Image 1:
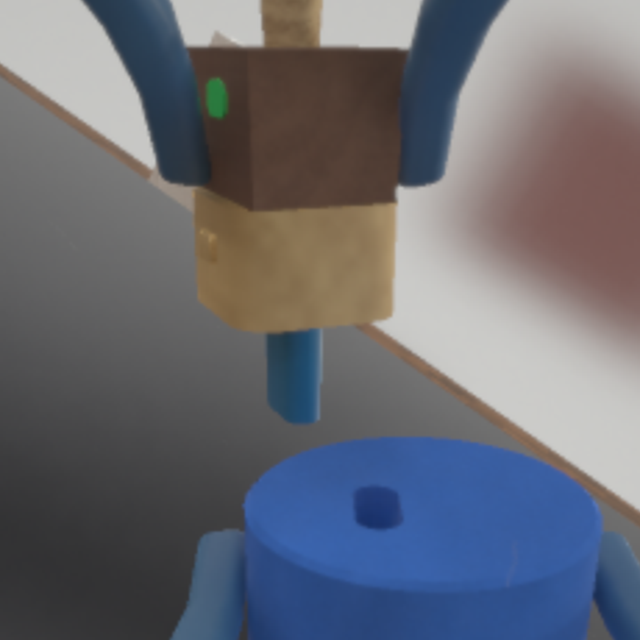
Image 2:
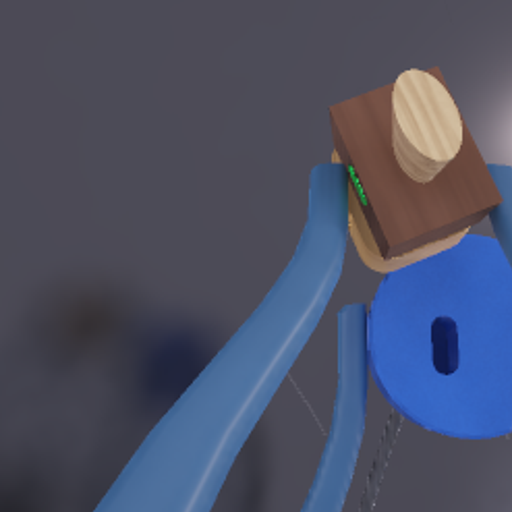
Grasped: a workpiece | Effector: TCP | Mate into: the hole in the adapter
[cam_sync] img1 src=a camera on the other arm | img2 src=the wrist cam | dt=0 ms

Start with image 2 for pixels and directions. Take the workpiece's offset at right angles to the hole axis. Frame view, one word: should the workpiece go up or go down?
down

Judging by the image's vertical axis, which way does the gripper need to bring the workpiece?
Down

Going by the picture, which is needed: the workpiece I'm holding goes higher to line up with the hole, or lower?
lower

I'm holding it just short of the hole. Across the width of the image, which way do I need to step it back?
To the right.

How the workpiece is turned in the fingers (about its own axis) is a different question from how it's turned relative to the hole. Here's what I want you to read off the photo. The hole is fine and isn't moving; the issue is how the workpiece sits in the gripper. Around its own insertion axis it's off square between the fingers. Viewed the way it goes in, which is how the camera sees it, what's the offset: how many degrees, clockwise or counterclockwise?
23 degrees counterclockwise

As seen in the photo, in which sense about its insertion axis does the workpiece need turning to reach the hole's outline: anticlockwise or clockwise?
clockwise

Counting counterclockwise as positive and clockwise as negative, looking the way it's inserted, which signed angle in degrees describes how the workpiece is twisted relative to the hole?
21°
